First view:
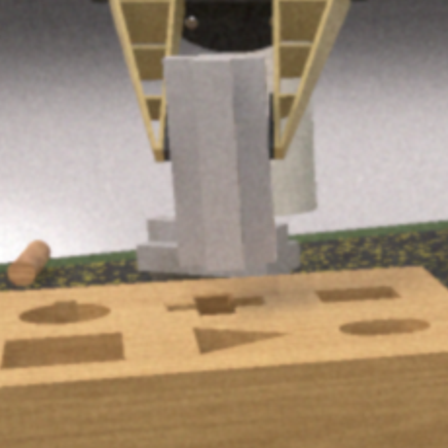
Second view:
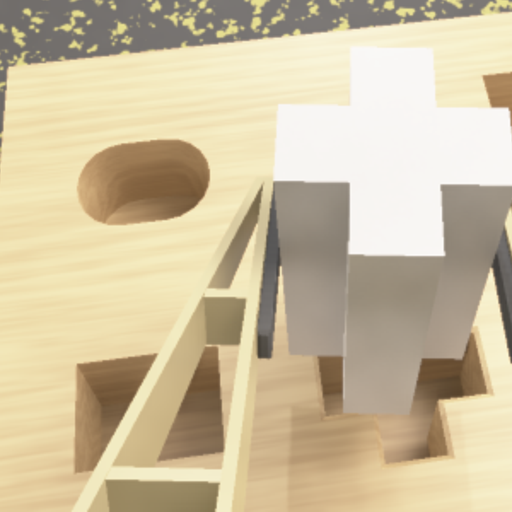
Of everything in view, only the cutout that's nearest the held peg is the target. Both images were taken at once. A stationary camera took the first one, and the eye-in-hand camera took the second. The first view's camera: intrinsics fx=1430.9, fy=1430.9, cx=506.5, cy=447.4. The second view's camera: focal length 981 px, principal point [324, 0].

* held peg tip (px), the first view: [228, 260]
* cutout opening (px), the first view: [215, 303]
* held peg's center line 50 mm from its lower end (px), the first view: [218, 115]
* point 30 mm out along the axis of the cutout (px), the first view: [209, 219]
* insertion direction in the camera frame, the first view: [0.00, 0.95, 0.32]
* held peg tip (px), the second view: [375, 325]
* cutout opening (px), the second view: [401, 372]
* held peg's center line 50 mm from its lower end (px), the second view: [387, 207]
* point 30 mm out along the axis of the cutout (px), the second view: [411, 317]
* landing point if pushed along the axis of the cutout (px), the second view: [372, 353]
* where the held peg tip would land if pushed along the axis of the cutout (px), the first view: [231, 305]
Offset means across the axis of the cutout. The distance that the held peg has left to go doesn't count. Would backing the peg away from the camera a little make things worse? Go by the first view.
No
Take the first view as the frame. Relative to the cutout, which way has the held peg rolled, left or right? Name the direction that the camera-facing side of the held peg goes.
left
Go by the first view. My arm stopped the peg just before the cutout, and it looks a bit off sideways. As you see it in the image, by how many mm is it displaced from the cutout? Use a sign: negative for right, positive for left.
-5.7 mm
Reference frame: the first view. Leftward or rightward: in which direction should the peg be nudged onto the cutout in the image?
Leftward
